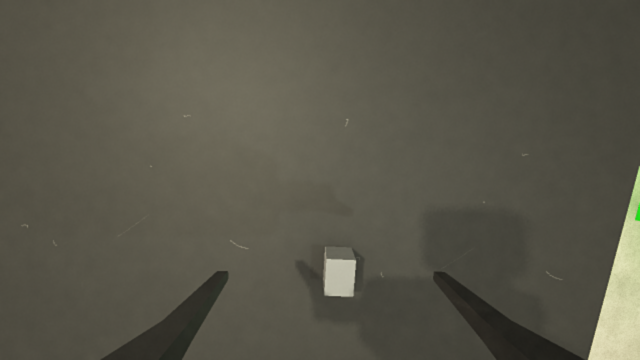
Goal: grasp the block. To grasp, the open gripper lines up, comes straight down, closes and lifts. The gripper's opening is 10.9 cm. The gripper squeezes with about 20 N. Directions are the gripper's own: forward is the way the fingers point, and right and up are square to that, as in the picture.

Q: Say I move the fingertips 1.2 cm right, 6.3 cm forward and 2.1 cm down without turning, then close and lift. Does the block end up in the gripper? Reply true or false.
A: false
